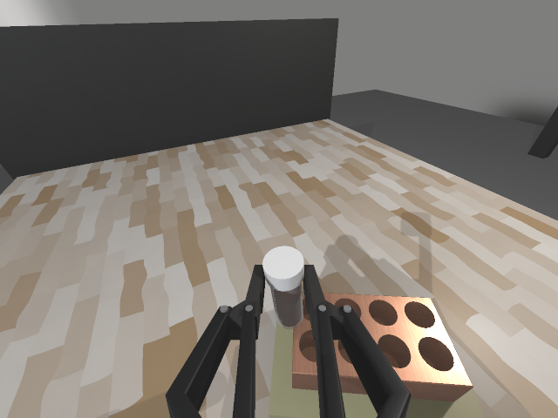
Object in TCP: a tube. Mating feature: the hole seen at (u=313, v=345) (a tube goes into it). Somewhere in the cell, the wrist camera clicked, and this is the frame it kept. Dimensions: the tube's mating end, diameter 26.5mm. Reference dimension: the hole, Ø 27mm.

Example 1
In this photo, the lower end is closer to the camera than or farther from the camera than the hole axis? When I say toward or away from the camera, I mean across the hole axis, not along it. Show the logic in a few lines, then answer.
Lower end at (289, 315), hole at (313, 345)
Gap along the axis ≈ 6.7 mm
Pushed straight in, it lands at (289, 319)
Its miss has a component of 23.1 px farther from the camera
Scale that way ≈ 1.09 px/mm
Offset = 23.1 / 1.09 = 21.2 mm
So: farther
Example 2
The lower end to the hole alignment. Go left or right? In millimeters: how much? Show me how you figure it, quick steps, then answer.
Lower end at (289, 315), hole at (313, 345)
Gap along the axis ≈ 6.7 mm
Pushed straight in, it lands at (289, 319)
Its miss has a component of 25.1 px left
Scale that way ≈ 1.06 px/mm
Offset = 25.1 / 1.06 = 23.7 mm
So: 23.7 mm right
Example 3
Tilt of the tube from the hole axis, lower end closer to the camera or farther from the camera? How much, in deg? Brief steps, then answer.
Lower end at (289, 315)
50 mm back along its center line: (286, 285)
If it were straight, that would be at (288, 285)
The difference has a component of 0.6 px closer to the camera
At about 1.03 px/mm, that's 0.6 / 1.03 = 0.6 mm
Its tail end leans asin(0.6 / 50) = 1° that way, so its lower end points farther from the camera
So: 1° farther
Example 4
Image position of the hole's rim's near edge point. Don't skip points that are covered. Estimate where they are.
(314, 361)
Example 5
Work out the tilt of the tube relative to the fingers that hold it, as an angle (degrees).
72
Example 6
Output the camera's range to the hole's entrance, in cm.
24.8 cm
